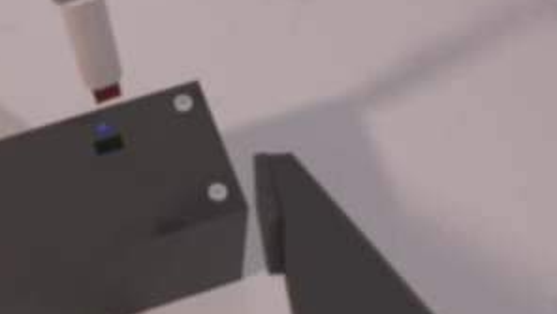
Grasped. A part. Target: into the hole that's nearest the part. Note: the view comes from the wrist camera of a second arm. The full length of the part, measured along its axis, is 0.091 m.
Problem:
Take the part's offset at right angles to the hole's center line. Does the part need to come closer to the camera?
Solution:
Yes.
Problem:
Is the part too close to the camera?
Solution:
No.
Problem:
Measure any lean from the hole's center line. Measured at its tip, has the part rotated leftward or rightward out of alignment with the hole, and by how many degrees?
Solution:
Rightward, 3°
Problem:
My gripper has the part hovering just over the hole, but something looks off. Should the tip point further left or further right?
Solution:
Further left.
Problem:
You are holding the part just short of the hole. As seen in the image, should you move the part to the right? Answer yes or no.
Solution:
No
